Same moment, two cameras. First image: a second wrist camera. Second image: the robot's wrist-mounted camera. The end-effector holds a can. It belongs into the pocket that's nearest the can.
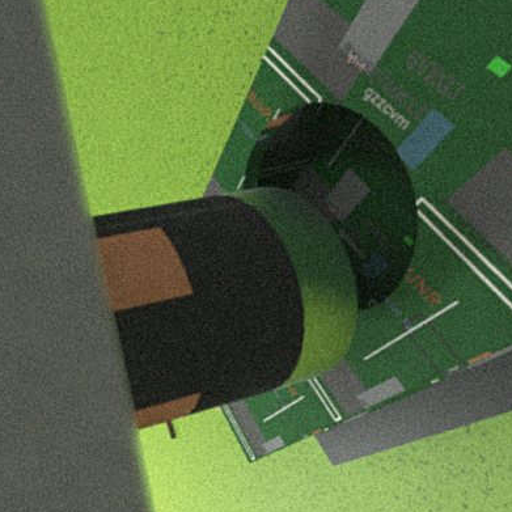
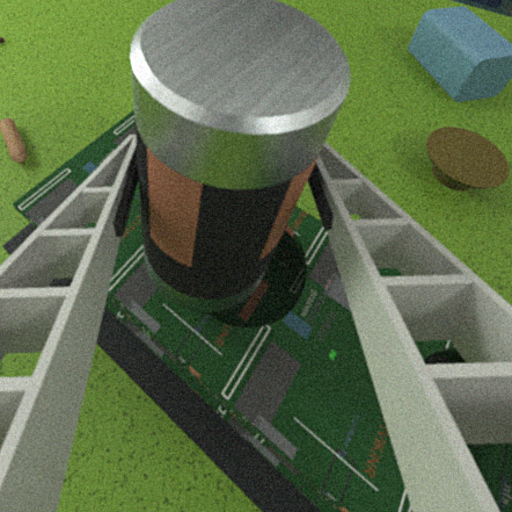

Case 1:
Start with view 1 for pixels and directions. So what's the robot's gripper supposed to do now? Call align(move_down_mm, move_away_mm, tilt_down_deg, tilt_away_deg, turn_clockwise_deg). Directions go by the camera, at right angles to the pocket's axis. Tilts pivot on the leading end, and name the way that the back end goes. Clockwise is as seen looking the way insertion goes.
align(-13.4, -7.8, 4, 2, 0)
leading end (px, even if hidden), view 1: (279, 281)
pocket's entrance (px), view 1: (311, 213)
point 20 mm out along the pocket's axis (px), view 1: (236, 233)
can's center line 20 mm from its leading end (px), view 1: (206, 298)
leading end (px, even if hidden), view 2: (206, 248)
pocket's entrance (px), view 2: (245, 259)
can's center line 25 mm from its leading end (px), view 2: (212, 215)
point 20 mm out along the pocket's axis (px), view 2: (249, 235)
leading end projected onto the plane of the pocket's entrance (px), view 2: (205, 257)
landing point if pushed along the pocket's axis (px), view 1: (306, 273)
